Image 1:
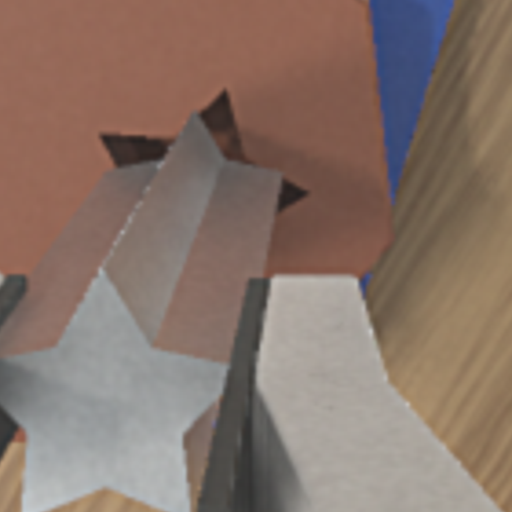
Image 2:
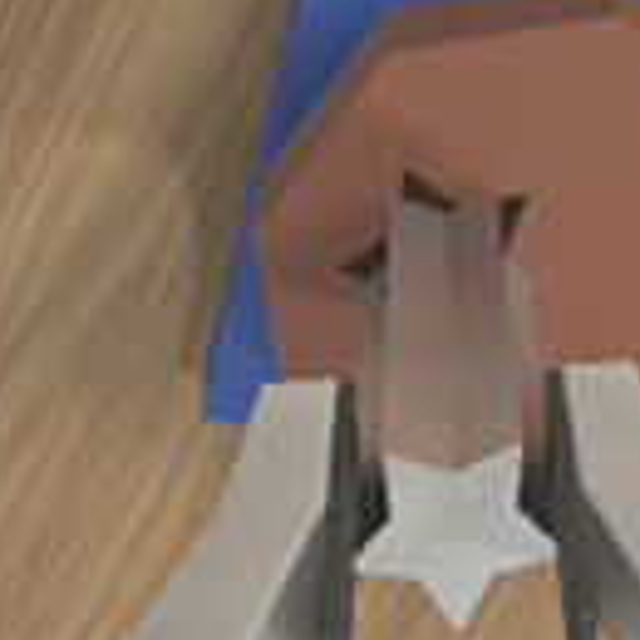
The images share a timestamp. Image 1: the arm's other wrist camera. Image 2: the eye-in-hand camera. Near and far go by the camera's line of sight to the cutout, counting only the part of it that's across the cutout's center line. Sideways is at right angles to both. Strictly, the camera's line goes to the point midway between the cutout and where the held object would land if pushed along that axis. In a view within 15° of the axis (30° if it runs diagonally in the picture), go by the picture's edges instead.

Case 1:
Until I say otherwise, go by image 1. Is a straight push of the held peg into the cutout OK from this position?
Not yet. Roll the held peg 16° clockwise, as seen from its rear end. Then push it straight in.
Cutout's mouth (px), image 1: (195, 196)
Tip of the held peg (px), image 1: (194, 199)
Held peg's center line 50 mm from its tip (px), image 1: (119, 375)
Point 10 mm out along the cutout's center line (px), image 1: (184, 221)
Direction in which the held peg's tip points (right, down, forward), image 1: [-0.01, -0.14, 0.99]
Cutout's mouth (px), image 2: (445, 259)
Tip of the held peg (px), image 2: (446, 258)
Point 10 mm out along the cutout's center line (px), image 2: (447, 297)
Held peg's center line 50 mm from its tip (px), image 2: (454, 491)
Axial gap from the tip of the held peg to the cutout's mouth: 0.2 mm
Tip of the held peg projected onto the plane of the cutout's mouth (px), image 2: (446, 257)
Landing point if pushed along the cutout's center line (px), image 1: (195, 198)
